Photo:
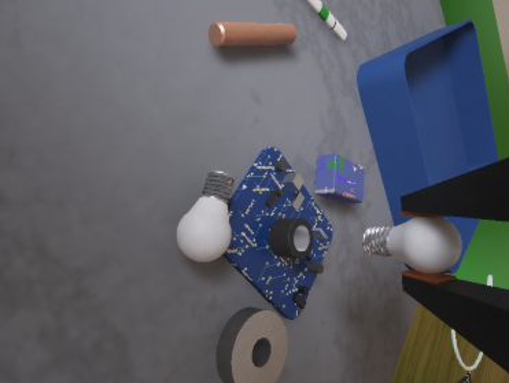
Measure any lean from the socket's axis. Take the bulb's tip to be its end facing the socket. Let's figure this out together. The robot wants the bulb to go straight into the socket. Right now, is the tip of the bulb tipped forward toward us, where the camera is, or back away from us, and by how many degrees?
Back away from us, 7 degrees.
